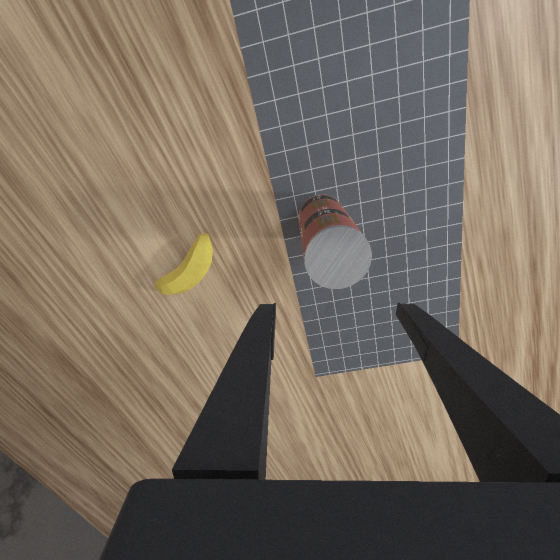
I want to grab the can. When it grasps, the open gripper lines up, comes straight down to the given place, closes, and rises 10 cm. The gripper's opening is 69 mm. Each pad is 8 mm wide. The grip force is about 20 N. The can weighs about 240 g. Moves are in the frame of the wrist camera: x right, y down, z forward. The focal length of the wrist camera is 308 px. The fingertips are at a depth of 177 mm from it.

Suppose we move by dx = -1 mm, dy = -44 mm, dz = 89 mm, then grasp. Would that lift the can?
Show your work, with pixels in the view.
Open fingertips: [276, 248] and [356, 248]
Their height above the table: 109 mm
Way in: a finger hits the can at [364, 254].
Answer: No.

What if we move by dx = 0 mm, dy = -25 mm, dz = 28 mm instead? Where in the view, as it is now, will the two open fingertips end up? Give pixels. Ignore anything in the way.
[276, 266] and [380, 266]

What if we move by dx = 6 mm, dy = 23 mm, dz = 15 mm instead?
[285, 342] and [396, 343]

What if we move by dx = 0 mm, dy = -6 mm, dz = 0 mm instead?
[275, 297] and [396, 297]

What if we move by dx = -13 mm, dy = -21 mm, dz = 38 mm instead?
[258, 273] and [357, 272]

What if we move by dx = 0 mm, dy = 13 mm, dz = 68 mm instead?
[277, 316] and [363, 316]

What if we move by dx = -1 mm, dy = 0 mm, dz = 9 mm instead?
[274, 307] and [389, 307]

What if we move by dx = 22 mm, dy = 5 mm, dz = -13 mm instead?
[315, 320] and [446, 320]

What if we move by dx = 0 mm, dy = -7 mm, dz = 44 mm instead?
[276, 293] and [373, 293]
